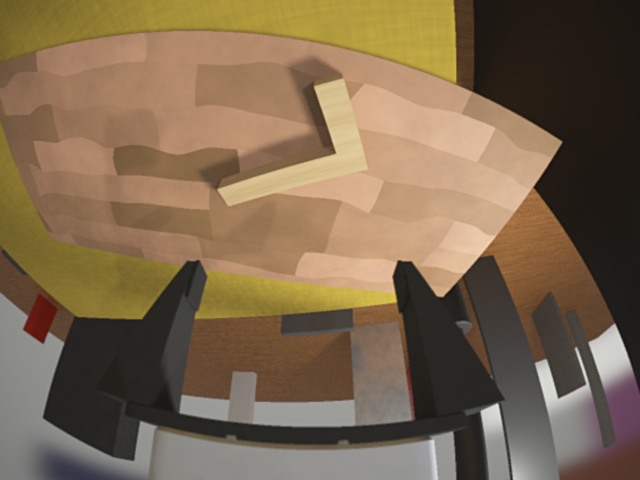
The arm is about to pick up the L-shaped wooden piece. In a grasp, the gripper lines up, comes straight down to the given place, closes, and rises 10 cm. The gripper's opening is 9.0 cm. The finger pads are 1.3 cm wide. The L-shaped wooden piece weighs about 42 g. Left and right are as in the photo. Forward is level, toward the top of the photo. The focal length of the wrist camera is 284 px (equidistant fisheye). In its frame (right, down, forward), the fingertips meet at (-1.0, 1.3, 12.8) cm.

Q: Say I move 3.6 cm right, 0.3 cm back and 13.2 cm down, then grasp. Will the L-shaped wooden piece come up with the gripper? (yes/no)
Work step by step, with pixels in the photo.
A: Open fingertips: (295, 140) and (403, 143)
Their height above the table: 0.9 cm
Way in: clear.
The fingers overlap it by 0.8 cm from their tips.
Width at the pads: 2.5 cm
Once gripped, the pads press on it head-on.
Weight: about 42 g
Center of mass: (303, 156), 4.0 cm horizontally from the middle of where it's gripped
The pads can hold that.
Answer: yes

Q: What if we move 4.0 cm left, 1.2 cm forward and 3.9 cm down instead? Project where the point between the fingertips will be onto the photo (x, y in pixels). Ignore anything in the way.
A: (224, 196)

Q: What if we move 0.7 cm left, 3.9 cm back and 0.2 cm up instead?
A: (288, 313)

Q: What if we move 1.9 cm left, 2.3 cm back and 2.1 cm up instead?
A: (259, 332)

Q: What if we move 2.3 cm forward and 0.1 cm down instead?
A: (293, 231)
